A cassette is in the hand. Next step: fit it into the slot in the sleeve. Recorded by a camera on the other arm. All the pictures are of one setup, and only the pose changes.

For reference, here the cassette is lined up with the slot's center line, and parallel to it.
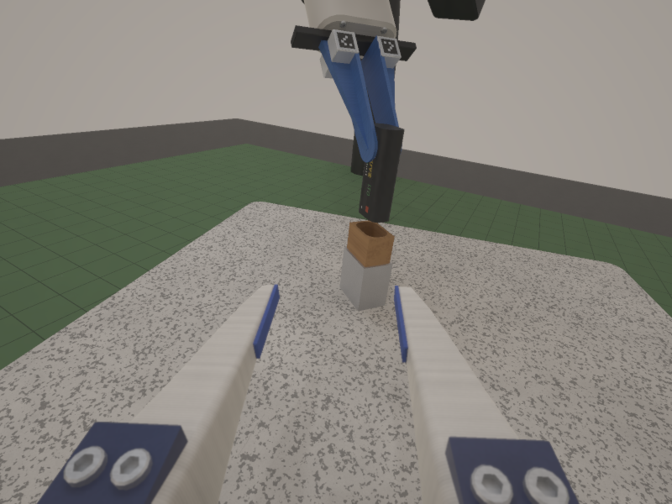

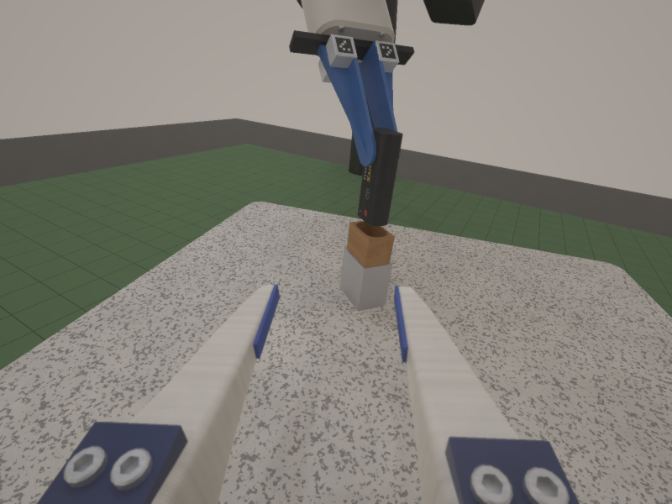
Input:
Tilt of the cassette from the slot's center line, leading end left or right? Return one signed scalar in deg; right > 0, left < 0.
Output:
0
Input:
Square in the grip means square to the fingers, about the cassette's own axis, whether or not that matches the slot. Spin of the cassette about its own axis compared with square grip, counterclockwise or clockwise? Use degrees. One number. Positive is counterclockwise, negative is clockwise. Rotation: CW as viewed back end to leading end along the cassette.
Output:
0
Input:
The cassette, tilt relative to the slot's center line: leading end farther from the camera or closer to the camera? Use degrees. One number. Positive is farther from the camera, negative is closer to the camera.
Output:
0
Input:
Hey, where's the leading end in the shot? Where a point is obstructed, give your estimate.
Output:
(372, 218)
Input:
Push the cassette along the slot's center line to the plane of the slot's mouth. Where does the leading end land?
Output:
(370, 229)

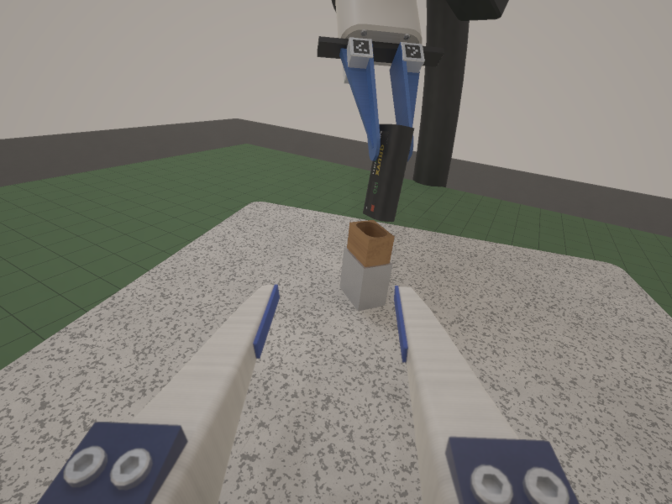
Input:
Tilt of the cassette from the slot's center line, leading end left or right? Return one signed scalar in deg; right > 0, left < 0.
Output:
-3
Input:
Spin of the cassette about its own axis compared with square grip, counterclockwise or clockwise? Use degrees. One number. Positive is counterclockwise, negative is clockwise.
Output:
16
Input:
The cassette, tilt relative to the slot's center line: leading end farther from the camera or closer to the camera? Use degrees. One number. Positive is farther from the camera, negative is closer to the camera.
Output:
-11
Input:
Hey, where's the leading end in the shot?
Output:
(378, 217)
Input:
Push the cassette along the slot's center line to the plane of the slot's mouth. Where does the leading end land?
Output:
(375, 232)

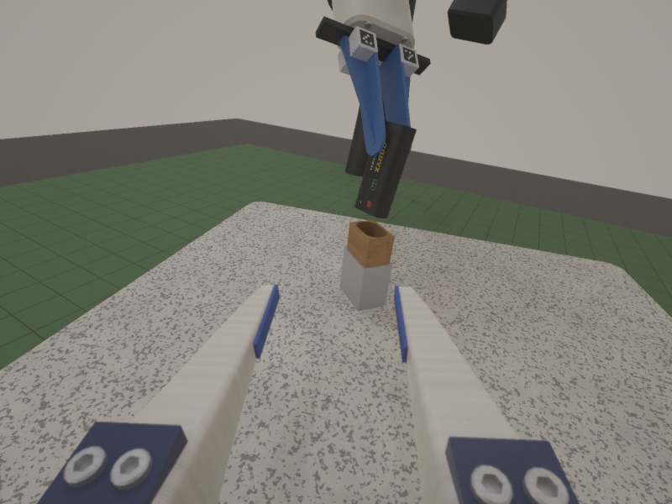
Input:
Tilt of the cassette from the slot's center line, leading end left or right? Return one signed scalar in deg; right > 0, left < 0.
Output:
-9
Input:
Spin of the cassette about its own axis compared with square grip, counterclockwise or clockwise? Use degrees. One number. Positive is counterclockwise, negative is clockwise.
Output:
17
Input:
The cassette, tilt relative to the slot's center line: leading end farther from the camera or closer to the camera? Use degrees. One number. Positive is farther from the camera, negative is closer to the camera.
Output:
-9
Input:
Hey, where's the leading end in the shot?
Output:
(370, 211)
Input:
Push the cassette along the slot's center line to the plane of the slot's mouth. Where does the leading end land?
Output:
(368, 228)

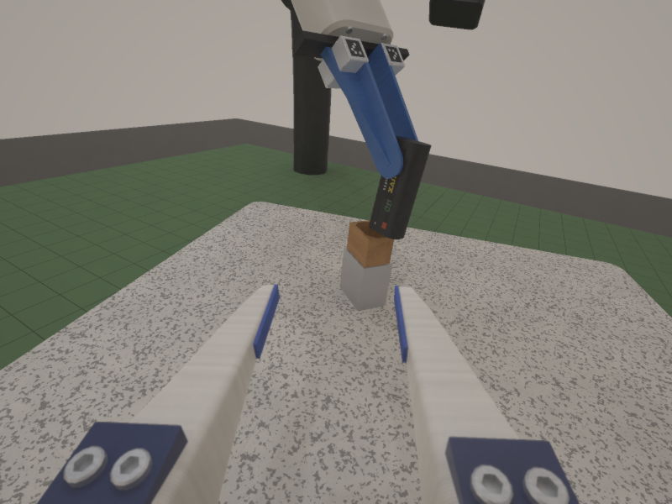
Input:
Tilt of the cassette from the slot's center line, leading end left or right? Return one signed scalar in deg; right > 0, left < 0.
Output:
-5
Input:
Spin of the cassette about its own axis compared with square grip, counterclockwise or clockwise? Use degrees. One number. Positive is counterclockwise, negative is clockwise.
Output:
0
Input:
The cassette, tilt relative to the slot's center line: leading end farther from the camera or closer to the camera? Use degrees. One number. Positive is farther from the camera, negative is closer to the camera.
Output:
-3
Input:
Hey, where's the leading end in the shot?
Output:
(386, 231)
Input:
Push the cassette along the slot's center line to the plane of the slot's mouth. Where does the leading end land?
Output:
(384, 239)

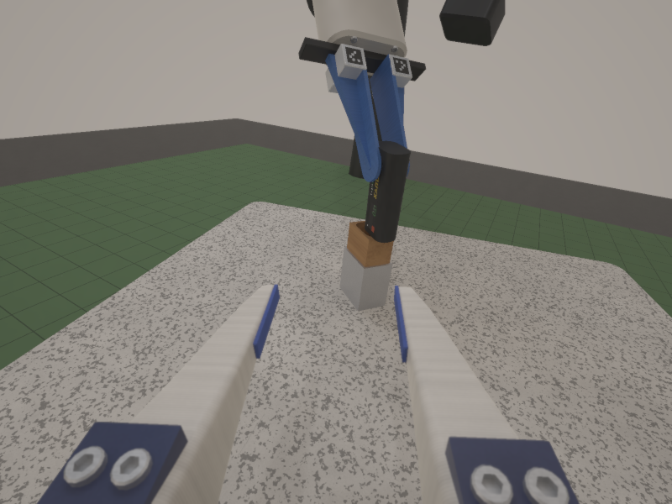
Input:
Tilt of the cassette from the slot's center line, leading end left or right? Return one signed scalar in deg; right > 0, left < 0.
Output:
1
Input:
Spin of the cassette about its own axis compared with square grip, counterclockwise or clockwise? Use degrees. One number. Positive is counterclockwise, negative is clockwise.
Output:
1
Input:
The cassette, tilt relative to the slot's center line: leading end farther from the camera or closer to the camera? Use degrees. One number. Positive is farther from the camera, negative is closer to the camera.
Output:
7
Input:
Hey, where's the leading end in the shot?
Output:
(379, 232)
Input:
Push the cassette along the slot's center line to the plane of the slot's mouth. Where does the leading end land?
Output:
(379, 234)

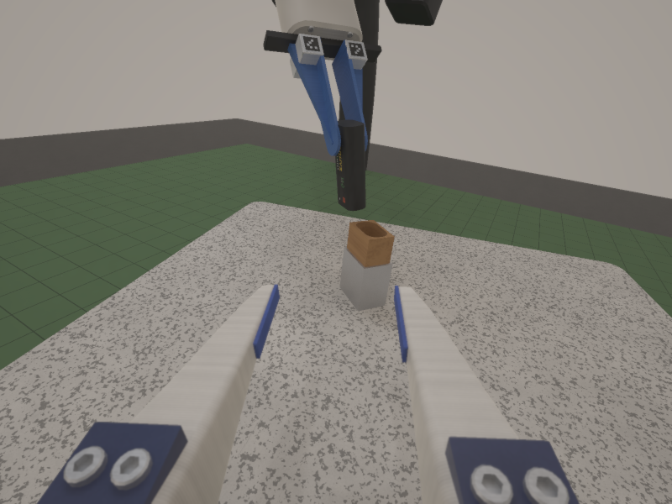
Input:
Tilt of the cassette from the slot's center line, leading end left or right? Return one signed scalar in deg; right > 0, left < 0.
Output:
8
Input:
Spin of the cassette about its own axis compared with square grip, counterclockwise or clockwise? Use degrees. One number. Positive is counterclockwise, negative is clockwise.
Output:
2
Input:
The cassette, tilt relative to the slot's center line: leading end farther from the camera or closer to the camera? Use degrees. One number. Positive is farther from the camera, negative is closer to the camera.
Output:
4
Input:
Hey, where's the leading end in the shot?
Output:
(351, 204)
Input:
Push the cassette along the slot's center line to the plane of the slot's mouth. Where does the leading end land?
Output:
(350, 214)

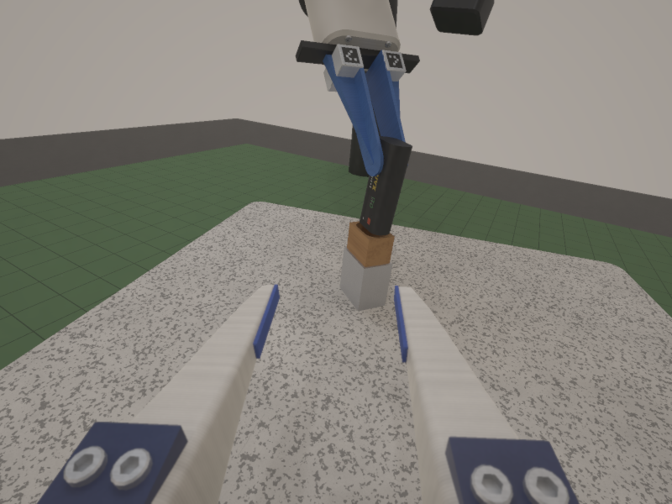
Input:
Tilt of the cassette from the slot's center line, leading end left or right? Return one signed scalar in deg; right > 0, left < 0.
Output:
-4
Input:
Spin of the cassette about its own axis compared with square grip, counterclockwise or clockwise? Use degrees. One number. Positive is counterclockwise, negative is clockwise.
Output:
0
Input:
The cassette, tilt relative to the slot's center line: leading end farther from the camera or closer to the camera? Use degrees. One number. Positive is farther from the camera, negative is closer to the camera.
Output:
1
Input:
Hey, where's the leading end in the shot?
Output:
(374, 227)
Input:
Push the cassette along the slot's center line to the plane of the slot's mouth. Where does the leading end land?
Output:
(373, 230)
